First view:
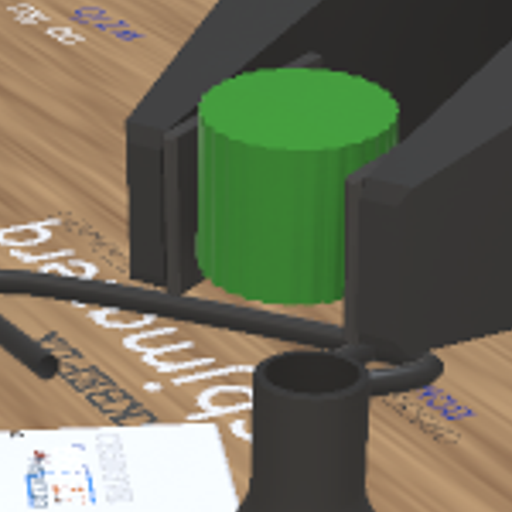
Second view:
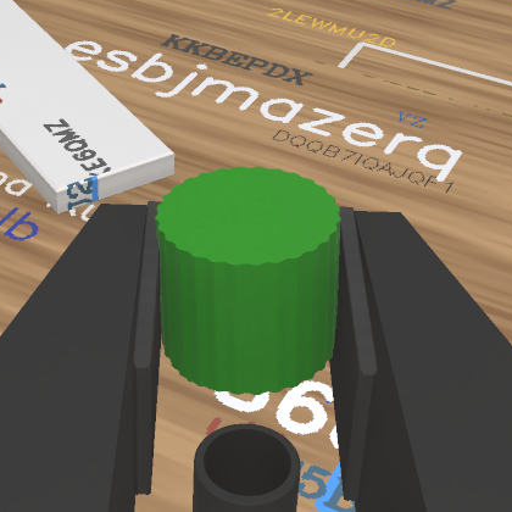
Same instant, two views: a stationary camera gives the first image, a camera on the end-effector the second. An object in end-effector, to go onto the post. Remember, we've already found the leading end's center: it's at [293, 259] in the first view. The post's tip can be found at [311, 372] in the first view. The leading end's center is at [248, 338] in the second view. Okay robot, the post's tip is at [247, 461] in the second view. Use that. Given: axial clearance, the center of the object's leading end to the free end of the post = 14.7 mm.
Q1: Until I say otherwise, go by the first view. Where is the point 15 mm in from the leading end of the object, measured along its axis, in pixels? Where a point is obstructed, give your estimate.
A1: [297, 123]
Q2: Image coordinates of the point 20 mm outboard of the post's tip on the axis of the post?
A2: [318, 194]
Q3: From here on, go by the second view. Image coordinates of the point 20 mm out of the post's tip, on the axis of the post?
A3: [255, 333]
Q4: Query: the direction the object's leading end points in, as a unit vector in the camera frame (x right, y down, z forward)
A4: [0.03, 0.86, 0.51]
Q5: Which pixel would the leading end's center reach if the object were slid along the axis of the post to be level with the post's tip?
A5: [243, 428]
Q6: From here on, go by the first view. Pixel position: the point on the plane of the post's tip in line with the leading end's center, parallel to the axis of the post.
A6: [289, 390]
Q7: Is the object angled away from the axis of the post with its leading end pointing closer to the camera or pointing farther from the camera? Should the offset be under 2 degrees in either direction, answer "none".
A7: farther
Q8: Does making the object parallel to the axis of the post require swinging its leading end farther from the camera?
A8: no
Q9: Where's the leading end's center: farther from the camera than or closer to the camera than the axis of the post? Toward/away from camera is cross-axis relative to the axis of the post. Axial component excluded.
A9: closer
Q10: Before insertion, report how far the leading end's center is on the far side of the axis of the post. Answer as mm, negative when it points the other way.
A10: -5
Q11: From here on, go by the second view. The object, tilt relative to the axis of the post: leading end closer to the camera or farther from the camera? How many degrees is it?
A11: closer, 4.6 degrees
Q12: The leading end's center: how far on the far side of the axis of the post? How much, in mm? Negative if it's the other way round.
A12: 5
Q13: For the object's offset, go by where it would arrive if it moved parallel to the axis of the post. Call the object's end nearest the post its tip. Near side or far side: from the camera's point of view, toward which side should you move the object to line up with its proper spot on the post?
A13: Near side
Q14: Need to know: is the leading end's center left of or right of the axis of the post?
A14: left
